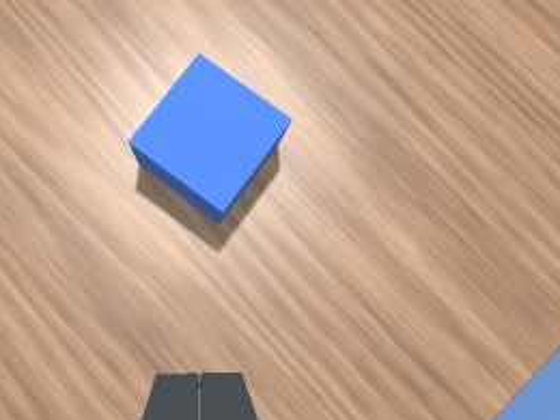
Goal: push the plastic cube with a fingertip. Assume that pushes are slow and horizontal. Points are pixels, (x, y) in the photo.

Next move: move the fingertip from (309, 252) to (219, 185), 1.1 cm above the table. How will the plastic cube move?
It slides, and turns clockwise by about 30° (seen from above).

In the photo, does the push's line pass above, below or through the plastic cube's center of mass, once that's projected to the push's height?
Below it

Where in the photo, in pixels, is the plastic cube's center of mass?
(209, 144)
